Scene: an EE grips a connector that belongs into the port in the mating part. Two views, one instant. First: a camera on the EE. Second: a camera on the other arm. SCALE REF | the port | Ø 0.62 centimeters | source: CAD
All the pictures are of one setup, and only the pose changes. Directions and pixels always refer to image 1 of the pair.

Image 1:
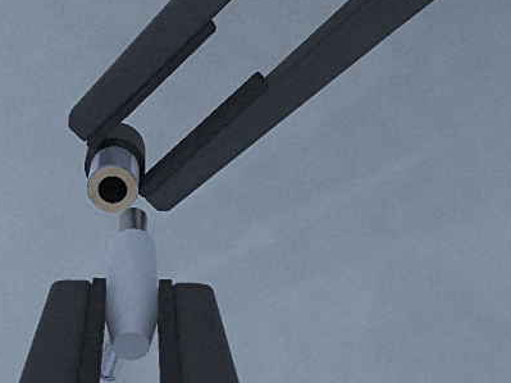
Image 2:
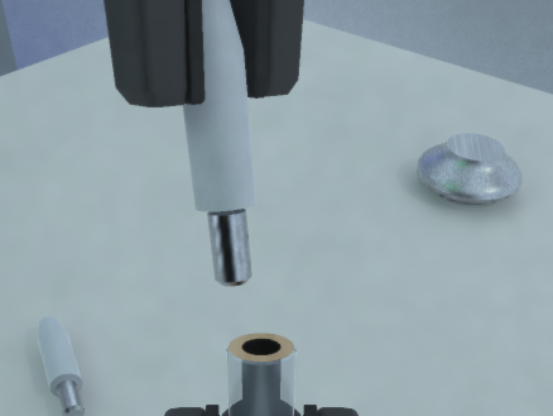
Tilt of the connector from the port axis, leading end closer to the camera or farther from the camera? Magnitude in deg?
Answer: 7 degrees closer
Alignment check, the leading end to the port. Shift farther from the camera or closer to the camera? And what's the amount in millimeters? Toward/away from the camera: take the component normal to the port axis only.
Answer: 0.8 mm closer
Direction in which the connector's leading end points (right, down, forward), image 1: [0.01, -0.55, 0.84]

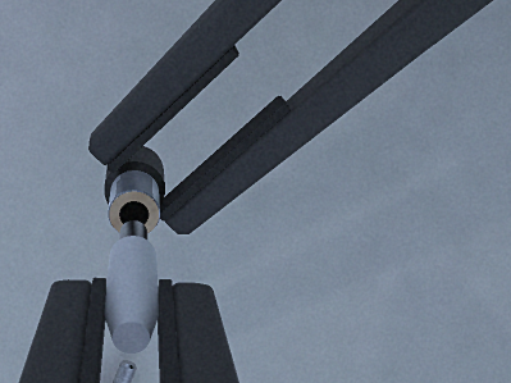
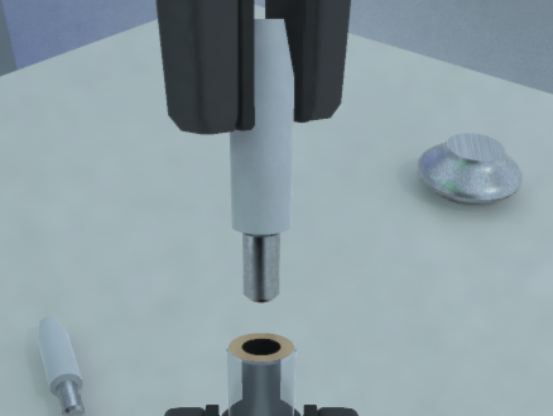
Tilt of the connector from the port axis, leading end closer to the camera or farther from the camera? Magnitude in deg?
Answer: 0 degrees
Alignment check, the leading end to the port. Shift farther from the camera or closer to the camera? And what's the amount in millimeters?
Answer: 0.0 mm
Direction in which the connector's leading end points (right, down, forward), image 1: [0.01, -0.43, 0.90]
